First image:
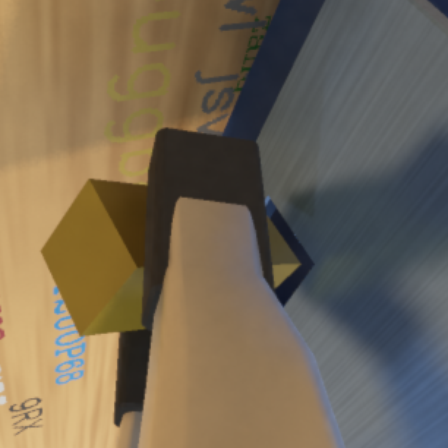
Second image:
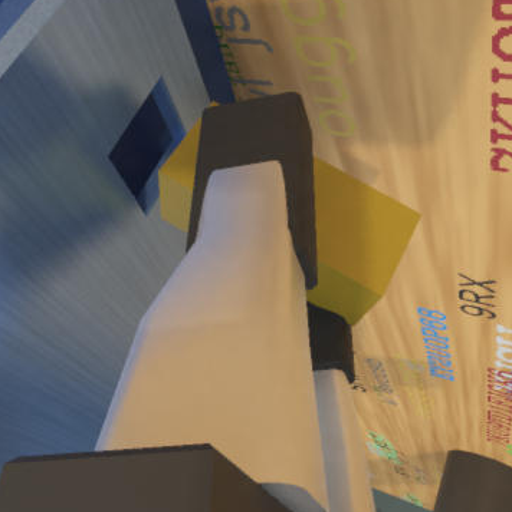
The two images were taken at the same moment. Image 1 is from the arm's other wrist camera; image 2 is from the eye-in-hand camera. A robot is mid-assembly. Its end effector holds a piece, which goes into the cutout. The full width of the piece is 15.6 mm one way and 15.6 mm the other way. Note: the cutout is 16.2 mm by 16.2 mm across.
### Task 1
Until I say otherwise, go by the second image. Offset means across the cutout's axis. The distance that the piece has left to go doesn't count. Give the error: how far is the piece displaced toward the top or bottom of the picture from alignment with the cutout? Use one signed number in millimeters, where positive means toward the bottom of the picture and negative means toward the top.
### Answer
+0.7 mm
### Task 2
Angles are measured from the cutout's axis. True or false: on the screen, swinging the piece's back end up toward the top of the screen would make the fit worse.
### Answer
False
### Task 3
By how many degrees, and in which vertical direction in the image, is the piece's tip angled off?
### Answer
14° up
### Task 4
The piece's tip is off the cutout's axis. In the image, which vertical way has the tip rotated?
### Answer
Up
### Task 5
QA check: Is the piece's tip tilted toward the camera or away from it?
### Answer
The tip is tilted 12° toward the camera.
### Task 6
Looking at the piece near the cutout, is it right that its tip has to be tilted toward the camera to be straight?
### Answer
No
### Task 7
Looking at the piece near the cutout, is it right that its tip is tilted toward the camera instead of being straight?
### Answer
Yes
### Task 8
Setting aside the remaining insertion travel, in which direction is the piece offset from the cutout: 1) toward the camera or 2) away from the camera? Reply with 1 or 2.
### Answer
2
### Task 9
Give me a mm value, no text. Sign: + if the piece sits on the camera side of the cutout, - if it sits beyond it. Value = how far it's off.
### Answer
-1.2
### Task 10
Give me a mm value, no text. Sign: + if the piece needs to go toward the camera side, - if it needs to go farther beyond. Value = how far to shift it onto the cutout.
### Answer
1.2
